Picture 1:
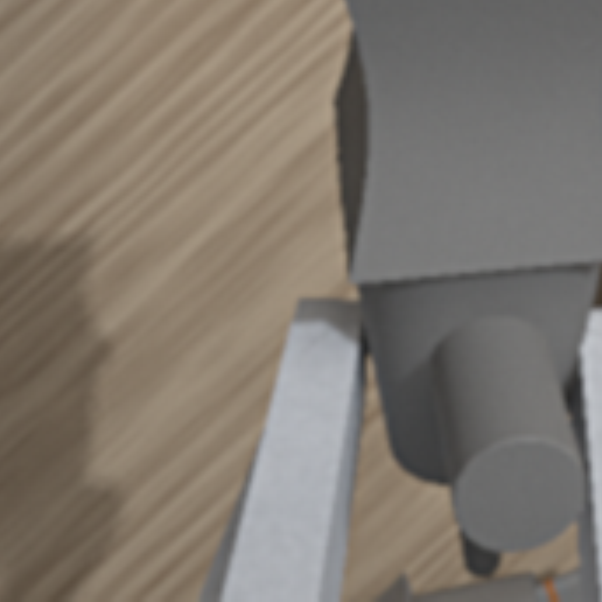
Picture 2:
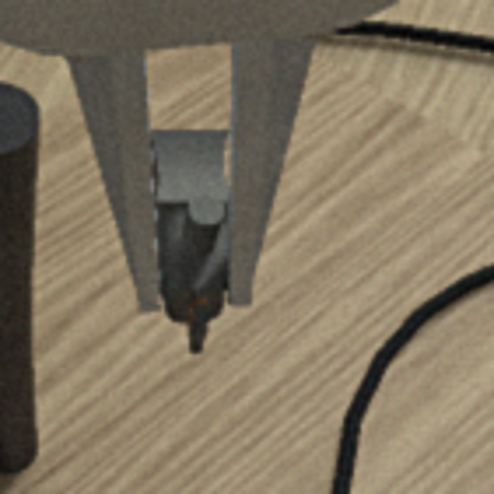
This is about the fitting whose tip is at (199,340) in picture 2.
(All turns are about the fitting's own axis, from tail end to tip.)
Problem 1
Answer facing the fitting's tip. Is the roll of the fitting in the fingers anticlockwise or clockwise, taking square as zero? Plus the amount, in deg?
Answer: Clockwise, 9°

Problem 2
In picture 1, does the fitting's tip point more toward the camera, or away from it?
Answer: Away

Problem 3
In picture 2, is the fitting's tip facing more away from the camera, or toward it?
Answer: Toward
